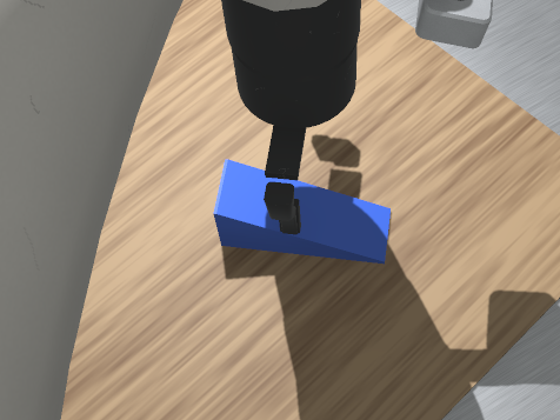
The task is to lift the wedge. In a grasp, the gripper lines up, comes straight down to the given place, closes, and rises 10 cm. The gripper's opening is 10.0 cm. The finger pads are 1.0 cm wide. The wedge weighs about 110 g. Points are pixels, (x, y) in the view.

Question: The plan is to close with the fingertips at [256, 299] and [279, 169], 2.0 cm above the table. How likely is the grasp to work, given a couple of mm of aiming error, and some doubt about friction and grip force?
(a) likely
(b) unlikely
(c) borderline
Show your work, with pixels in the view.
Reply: Way in: clear.
The fingers overlap it by 1.5 cm from their tips.
Width at the pads: 4.2 cm
Once gripped, the pads press on it head-on.
Weight: about 110 g
Center of mass: [282, 214], 0.7 cm horizontally from the middle of where it's gripped
The pads can hold that.
Answer: a
